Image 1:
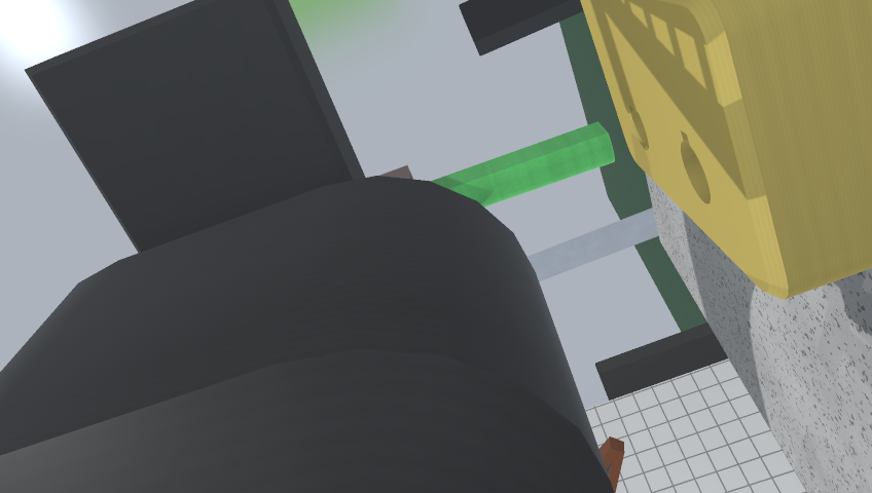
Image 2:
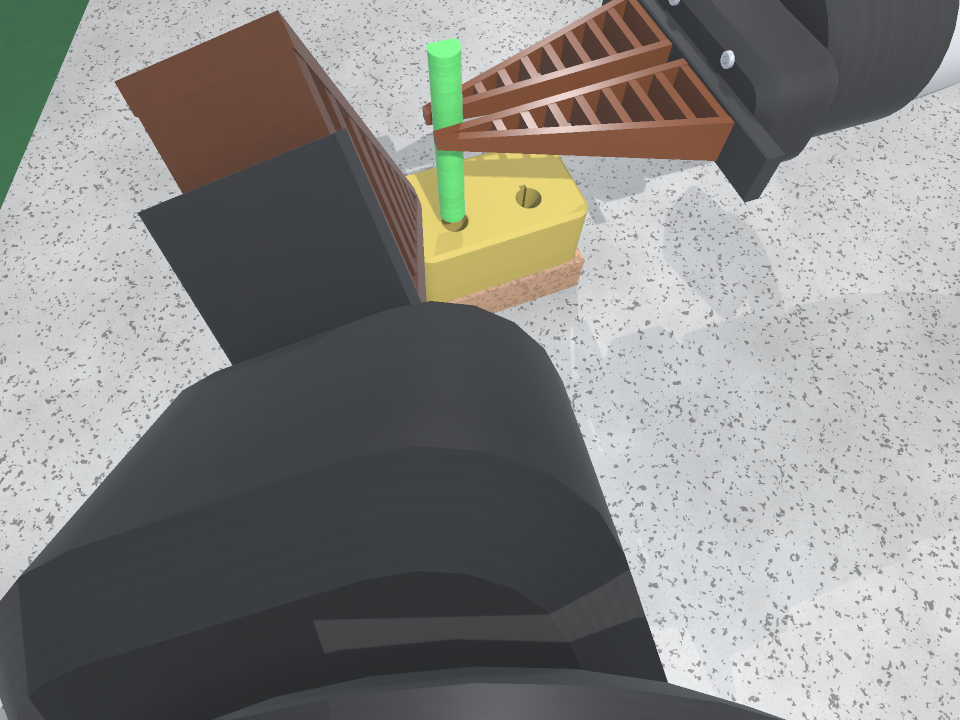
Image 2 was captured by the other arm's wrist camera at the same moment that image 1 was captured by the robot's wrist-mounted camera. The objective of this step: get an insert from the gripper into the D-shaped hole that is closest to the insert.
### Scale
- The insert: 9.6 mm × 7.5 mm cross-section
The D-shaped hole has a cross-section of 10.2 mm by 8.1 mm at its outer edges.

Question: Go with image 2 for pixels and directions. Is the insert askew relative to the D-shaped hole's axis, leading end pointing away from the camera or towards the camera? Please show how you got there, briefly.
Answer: If it were straight, the insert would be seen about 39° from end-on
It's seen about 42° from end-on
Its back end leans 42 - 39 = 3° away from the camera, so its leading end points towards the camera
=> Towards

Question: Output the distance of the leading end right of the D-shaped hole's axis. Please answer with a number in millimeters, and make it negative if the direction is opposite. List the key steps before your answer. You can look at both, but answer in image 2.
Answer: Leading end at (452, 212), D-shaped hole at (455, 220)
Gap along the axis ≈ 6.3 mm
Pushed straight in, it lands at (452, 223)
Its miss has a component of 2.4 px left
Scale that way ≈ 2.56 px/mm
Offset = 2.4 / 2.56 = 0.9 mm
=> -0.9

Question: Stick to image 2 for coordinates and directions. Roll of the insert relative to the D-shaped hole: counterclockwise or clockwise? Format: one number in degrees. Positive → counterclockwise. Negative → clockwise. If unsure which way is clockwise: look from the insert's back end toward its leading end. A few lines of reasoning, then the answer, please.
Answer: Across its leading end, its midline runs from (440, 215) to (464, 209)
Matched to the D-shaped hole, that would run from (440, 216) to (464, 209)
So it's rolled about 2° clockwise
=> -2

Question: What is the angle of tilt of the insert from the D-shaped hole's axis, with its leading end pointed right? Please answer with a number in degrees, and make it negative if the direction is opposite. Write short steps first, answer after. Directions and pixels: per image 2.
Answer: Leading end at (452, 212)
50 mm back along its center line: (446, 99)
If it were straight, that would be at (449, 105)
The difference has a component of 2.4 px left
At about 3.3 px/mm, that's 2.4 / 3.3 = 0.7 mm
Its back end leans asin(0.7 / 50) = 1° that way, so its leading end points right
=> 1

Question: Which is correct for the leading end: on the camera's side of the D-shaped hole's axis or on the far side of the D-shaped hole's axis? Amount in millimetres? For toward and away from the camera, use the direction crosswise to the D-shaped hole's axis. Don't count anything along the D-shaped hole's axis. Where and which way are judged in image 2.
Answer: Camera's side, 1.4 mm
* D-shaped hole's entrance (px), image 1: (637, 124)
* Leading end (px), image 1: (606, 139)
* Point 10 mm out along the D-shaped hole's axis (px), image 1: (588, 143)
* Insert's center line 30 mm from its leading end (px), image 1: (464, 189)
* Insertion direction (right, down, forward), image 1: [0.92, -0.37, -0.14]
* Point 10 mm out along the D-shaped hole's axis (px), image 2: (454, 203)
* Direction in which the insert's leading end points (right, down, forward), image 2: [-0.01, 0.47, 0.88]
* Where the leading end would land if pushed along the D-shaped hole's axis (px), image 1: (636, 127)

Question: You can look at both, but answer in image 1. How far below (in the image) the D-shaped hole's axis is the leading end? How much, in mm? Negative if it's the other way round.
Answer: 0.5
